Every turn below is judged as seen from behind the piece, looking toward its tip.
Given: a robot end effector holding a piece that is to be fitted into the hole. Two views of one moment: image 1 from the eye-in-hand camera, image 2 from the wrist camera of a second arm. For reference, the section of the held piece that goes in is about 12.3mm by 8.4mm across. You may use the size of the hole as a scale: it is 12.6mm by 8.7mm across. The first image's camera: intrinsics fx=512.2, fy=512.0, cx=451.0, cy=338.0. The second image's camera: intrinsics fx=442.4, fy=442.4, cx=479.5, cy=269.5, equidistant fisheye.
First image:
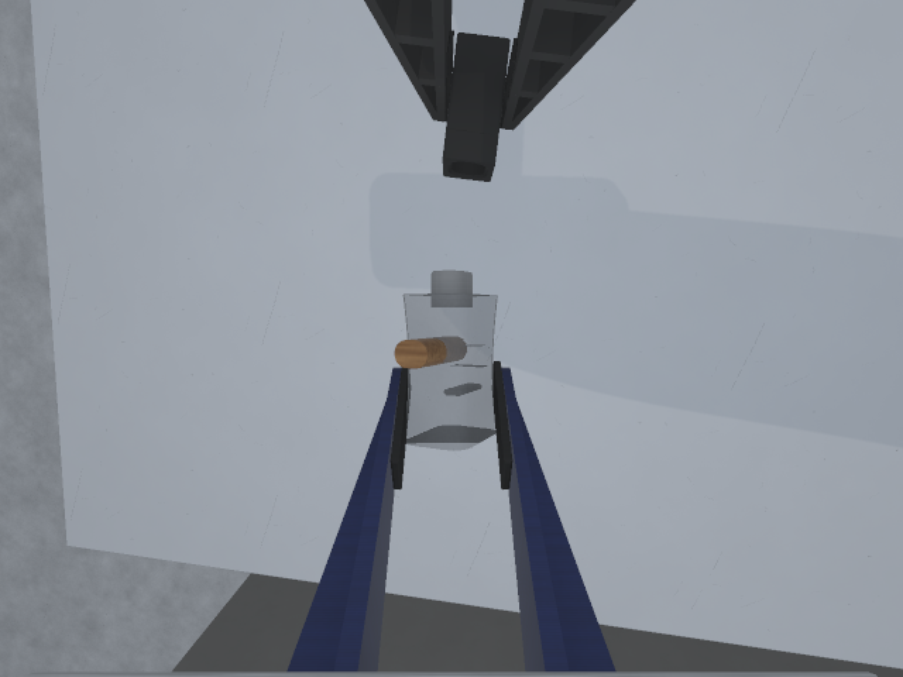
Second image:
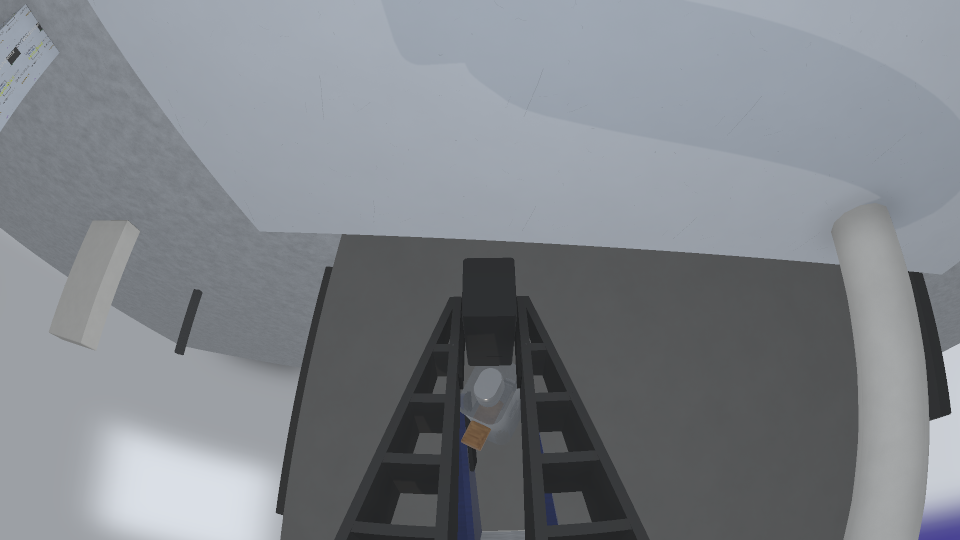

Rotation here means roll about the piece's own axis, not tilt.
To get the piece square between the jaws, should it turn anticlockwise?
no
